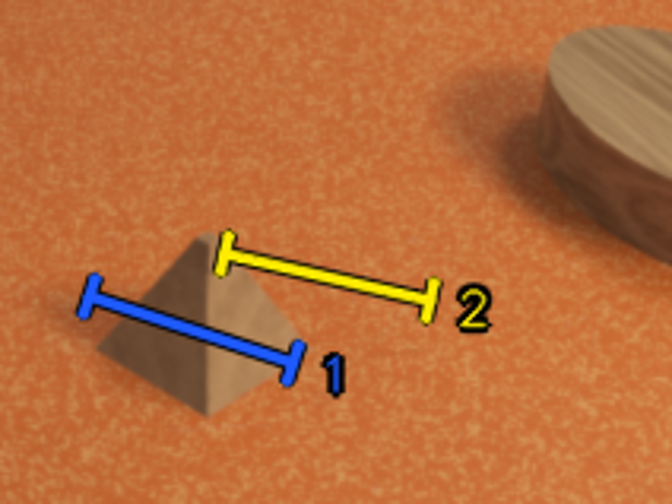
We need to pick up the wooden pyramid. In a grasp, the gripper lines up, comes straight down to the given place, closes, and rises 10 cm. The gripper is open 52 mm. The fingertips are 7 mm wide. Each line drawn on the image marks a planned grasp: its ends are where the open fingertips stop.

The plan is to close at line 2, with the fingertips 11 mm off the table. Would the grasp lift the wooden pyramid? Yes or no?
No
